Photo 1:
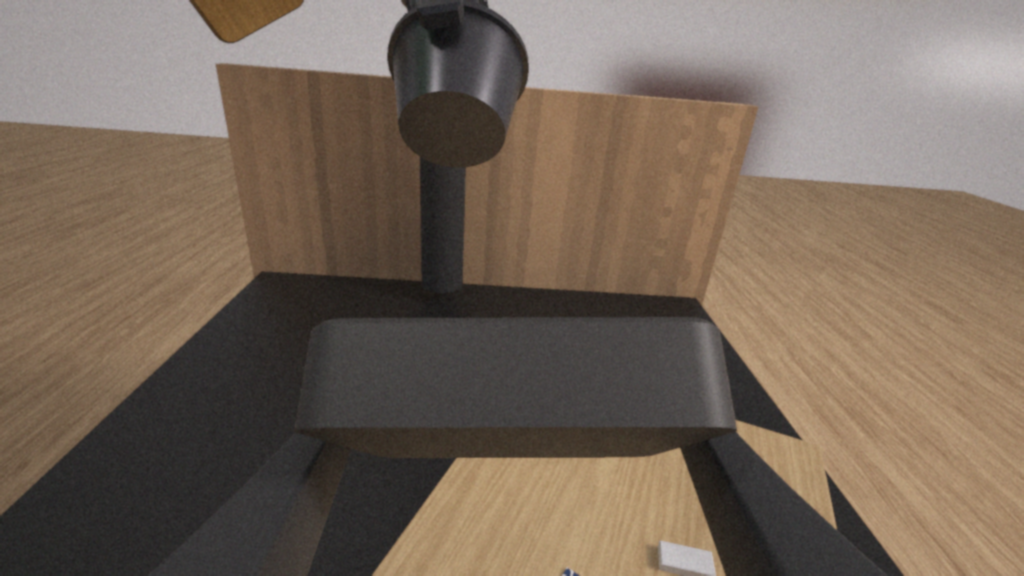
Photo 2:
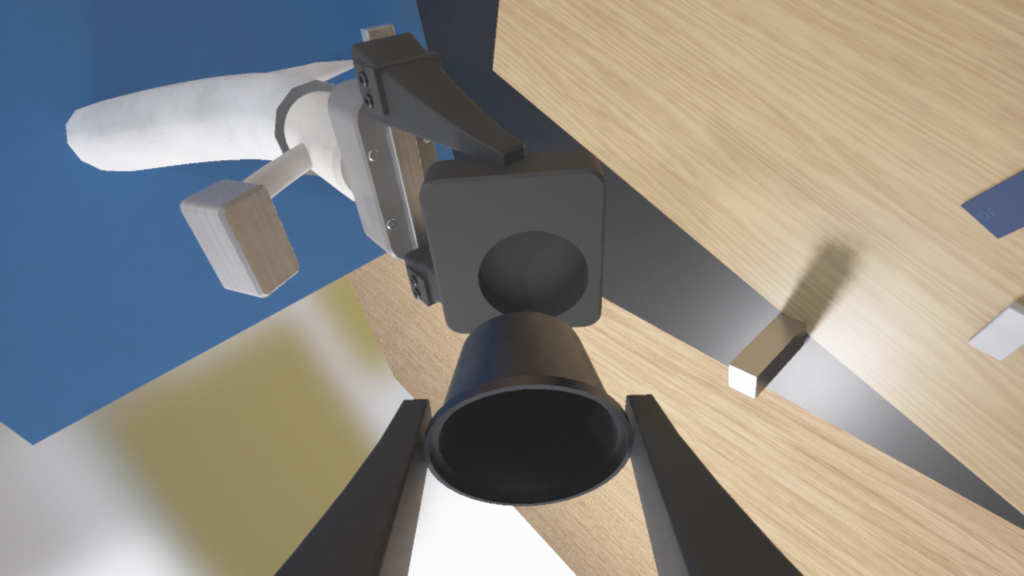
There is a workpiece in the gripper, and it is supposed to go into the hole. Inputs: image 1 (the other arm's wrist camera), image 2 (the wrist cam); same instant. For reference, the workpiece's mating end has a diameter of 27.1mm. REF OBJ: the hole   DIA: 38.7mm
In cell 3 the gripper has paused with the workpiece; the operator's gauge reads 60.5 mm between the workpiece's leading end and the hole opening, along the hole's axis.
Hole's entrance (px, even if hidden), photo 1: (548, 369)
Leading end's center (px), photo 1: (452, 132)
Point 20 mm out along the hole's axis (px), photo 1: (545, 283)
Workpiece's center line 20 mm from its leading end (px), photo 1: (458, 76)
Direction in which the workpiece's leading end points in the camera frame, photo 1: [-0.02, 0.90, -0.43]
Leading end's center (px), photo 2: (522, 357)
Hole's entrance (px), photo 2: (533, 279)
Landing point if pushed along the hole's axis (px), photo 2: (519, 222)
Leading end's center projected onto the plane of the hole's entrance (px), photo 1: (438, 366)
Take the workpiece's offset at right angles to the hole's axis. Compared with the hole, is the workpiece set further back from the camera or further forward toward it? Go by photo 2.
Further forward
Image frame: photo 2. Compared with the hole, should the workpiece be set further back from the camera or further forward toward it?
Further back
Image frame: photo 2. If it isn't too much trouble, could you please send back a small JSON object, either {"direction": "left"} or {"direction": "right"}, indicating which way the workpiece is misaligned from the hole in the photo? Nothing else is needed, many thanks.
{"direction": "left"}
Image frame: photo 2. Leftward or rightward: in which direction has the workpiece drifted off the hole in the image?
Leftward
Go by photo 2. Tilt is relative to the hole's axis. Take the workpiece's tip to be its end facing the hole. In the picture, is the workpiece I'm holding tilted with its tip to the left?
Yes
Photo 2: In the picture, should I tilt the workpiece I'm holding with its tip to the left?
No
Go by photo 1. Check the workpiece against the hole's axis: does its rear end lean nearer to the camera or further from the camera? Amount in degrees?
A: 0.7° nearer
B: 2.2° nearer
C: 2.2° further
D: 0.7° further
C
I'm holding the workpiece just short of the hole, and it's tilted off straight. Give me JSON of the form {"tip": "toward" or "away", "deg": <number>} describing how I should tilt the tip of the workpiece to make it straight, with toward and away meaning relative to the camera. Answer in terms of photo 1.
{"tip": "away", "deg": 2.2}
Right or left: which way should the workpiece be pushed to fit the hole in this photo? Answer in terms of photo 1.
It should be pushed to the right.
